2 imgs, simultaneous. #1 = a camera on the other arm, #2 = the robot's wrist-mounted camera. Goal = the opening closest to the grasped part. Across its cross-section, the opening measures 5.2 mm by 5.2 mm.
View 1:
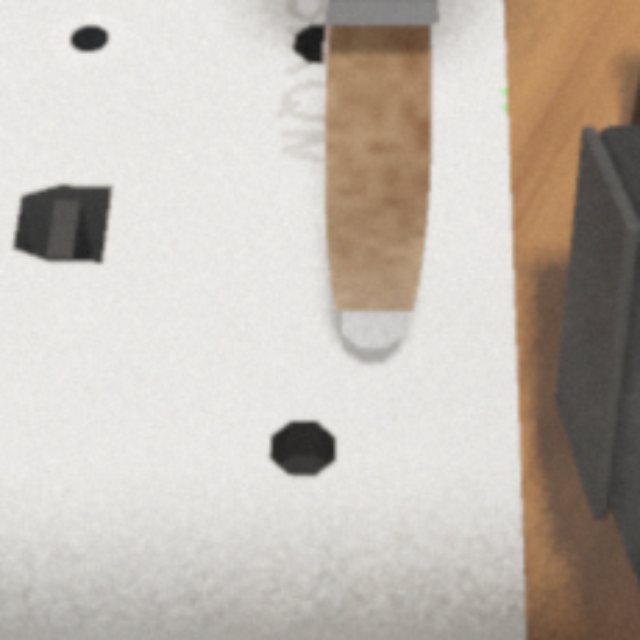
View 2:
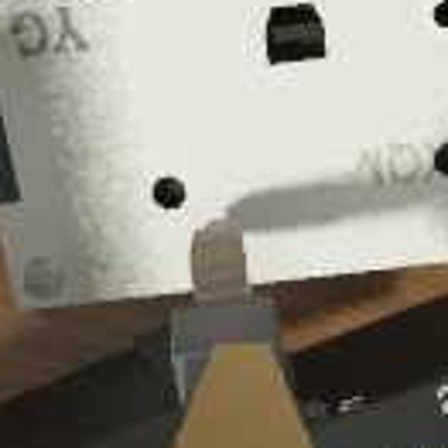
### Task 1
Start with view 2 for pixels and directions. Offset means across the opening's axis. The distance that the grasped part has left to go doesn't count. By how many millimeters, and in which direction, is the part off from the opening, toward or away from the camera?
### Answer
2.9 mm away from the camera
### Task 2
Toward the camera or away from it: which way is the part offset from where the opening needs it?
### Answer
Away
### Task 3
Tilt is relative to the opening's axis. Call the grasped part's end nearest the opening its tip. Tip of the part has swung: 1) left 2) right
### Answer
1
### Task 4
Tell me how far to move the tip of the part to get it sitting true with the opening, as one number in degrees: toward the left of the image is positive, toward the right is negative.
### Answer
-3.0°
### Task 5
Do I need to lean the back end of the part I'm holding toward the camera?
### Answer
No.
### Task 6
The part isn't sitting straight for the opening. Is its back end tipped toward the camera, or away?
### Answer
Toward
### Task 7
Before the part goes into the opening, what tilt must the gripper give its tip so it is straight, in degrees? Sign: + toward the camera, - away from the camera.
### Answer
+1.7°
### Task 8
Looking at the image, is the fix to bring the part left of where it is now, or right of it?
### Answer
The fix is to bring it left.
